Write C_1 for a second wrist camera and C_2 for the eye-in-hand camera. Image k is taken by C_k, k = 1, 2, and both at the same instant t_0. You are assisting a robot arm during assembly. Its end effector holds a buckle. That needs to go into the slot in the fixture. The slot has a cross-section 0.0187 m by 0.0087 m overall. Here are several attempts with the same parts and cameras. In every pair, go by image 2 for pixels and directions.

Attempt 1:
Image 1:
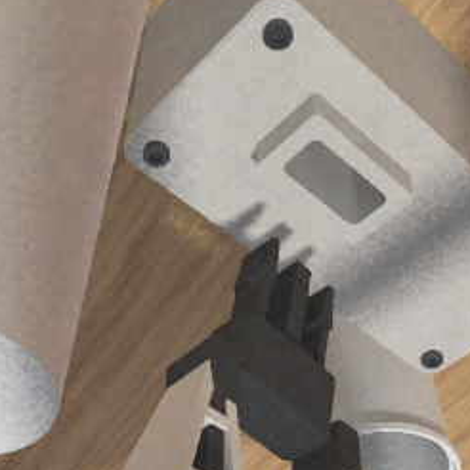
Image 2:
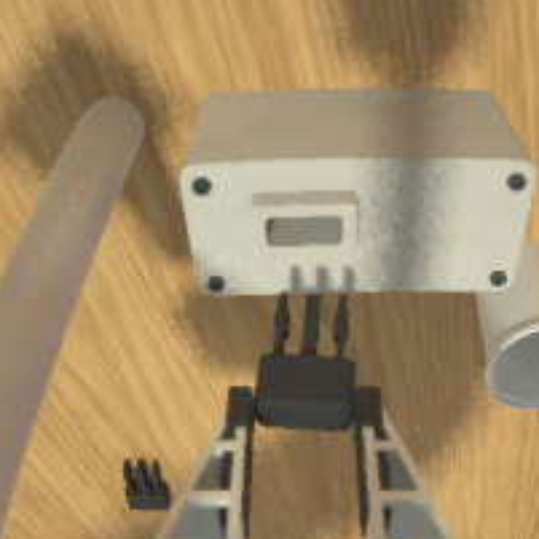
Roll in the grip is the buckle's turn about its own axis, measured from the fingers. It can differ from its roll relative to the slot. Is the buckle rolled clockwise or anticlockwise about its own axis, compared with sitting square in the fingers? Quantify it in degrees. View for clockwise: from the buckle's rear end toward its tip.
0 degrees
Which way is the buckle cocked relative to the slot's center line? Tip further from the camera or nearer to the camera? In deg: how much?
nearer, 6 degrees

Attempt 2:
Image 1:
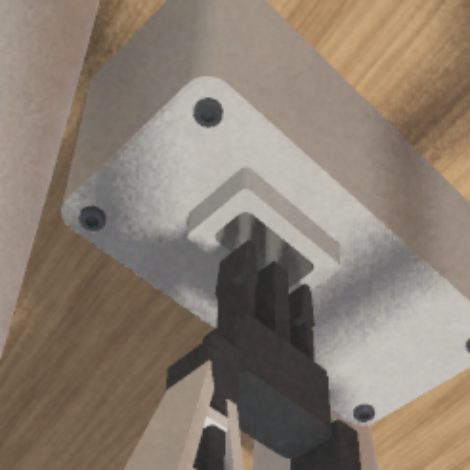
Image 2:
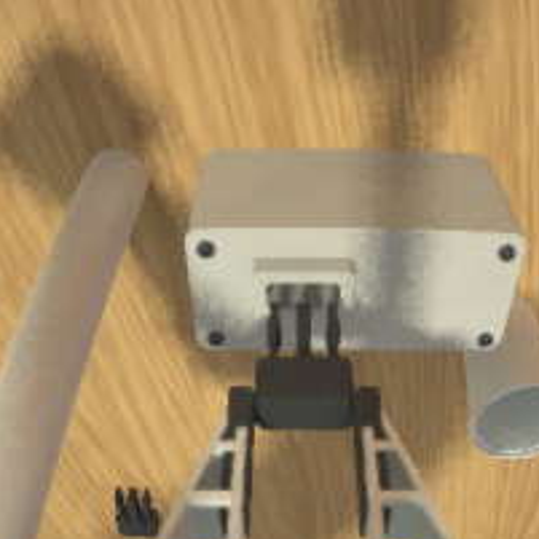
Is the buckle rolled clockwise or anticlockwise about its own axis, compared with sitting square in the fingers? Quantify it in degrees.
0 degrees
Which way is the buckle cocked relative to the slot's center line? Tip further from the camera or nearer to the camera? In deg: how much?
0 degrees

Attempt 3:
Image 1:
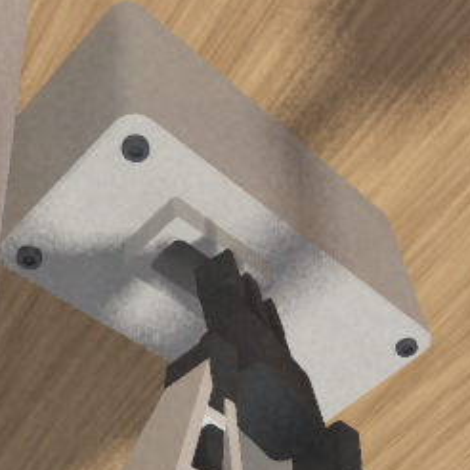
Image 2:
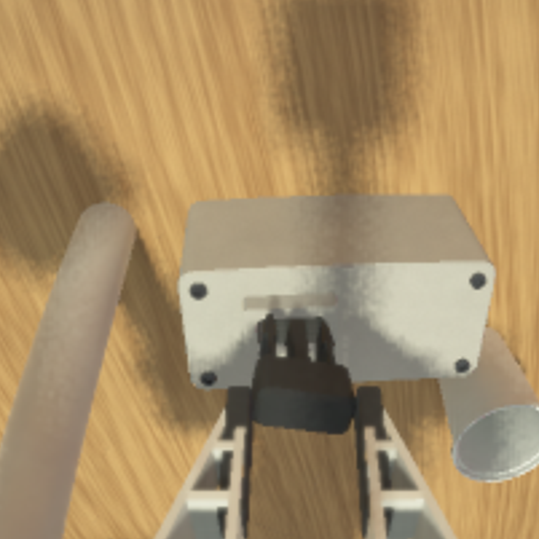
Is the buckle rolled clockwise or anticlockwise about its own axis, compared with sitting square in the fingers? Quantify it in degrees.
clockwise, 13 degrees
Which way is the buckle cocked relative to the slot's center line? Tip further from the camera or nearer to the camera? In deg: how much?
further, 5 degrees

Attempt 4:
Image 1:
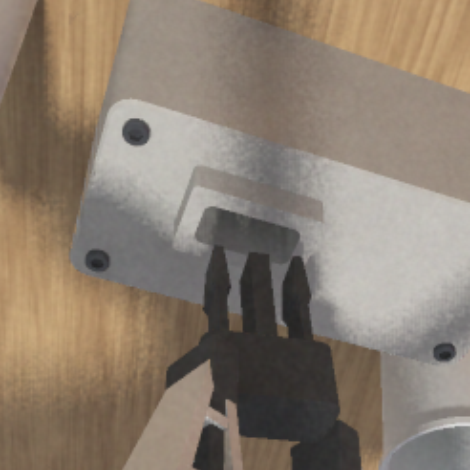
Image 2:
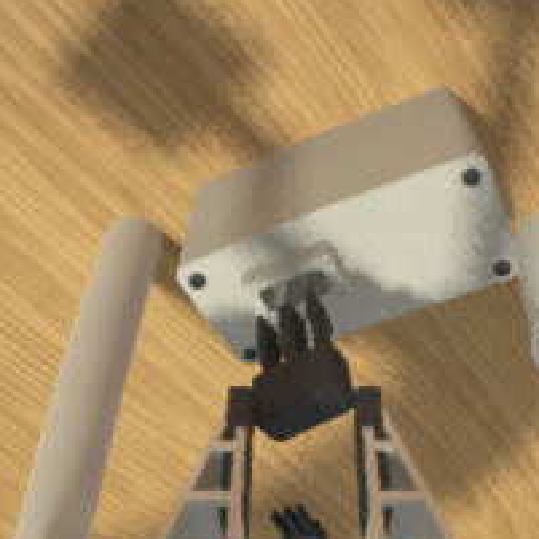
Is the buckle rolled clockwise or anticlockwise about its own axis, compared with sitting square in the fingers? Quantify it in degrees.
anticlockwise, 31 degrees
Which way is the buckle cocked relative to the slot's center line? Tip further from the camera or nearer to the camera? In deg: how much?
0 degrees
